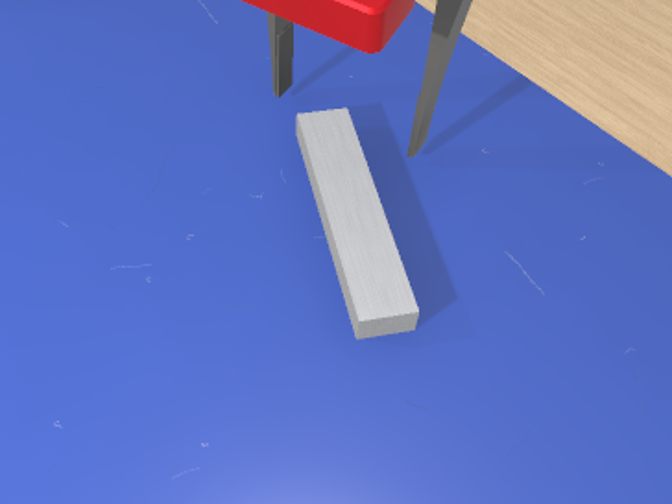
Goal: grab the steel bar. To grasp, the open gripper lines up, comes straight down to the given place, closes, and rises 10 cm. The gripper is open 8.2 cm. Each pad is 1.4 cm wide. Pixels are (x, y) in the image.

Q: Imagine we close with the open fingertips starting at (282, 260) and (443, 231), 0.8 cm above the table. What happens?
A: It's held firmly, and lifts cleanly.
